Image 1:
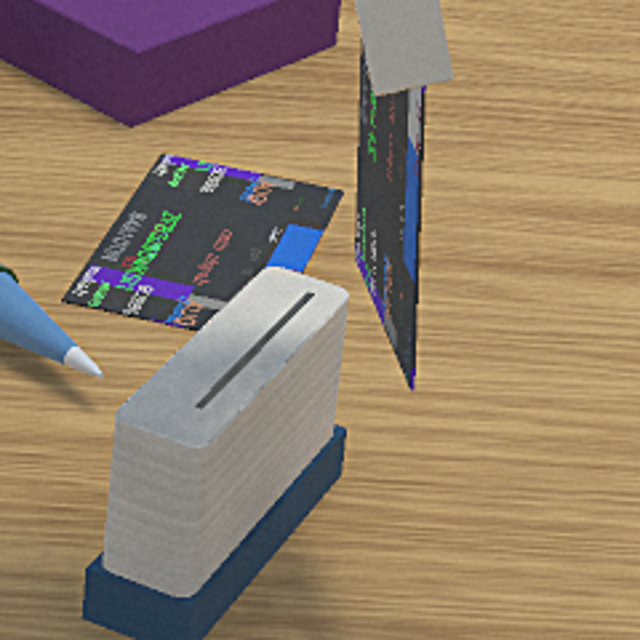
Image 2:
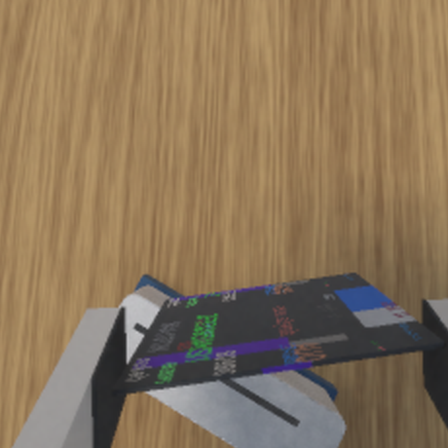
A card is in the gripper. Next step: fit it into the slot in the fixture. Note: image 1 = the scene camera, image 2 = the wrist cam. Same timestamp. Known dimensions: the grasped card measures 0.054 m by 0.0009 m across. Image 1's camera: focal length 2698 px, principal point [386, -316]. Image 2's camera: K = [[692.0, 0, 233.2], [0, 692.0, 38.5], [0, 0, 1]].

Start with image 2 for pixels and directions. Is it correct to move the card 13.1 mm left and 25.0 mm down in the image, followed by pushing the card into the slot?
No. Tilt the card's rear end 4° up in the image, pivoting on its tip. Twist it 37° clockwise, as seen from its rear end. Then make that move, and slide it straight in.
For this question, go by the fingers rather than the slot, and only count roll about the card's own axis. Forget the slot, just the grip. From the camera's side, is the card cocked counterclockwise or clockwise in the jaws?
counterclockwise
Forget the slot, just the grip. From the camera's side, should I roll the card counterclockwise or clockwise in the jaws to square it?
clockwise
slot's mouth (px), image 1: [256, 348]
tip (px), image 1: [383, 322]
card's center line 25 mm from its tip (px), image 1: [386, 217]
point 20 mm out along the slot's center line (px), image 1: [265, 267]
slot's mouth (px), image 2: [215, 373]
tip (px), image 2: [261, 287]
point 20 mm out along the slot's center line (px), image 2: [213, 388]
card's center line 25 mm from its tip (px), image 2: [264, 302]
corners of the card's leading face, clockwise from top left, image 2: [170, 298], [350, 272], [351, 276], [171, 302]
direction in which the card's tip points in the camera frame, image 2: [0.00, 0.20, 0.98]
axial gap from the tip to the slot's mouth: 15.8 mm
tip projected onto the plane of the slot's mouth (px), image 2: [258, 283]
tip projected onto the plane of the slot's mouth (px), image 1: [375, 386]
